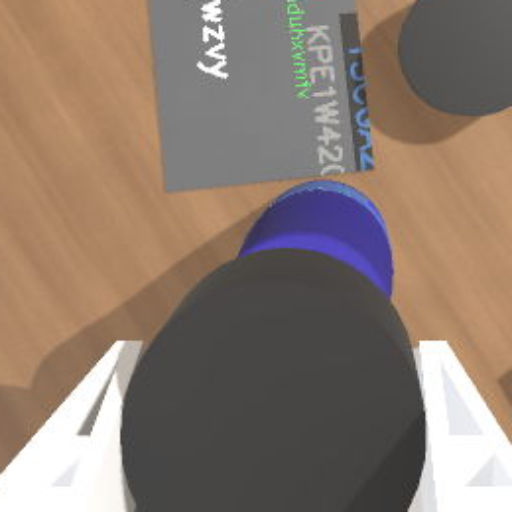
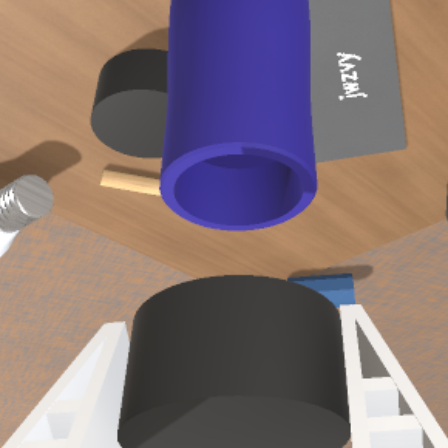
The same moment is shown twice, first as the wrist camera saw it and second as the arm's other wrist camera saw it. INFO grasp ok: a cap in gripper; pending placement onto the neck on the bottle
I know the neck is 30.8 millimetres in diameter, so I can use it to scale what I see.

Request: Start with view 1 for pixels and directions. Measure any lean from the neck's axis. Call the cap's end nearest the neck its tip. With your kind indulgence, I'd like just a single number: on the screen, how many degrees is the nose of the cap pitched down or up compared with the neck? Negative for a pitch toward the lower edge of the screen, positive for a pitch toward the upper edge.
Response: +3°
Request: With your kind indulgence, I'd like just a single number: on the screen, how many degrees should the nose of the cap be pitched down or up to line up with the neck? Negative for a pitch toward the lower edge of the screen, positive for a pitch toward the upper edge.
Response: -3°
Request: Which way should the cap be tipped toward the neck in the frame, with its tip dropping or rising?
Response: dropping
